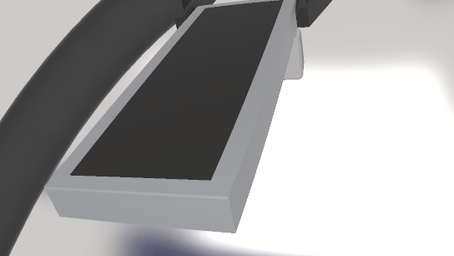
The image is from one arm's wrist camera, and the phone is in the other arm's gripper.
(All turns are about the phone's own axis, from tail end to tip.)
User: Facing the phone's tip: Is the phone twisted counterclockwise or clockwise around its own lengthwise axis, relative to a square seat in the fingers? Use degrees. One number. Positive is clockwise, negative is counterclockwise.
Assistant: -2.4

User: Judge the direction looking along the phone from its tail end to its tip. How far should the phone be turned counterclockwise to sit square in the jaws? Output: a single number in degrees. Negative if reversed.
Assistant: 2.4

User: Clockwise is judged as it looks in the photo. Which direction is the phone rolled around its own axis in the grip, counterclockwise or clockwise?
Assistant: Counterclockwise
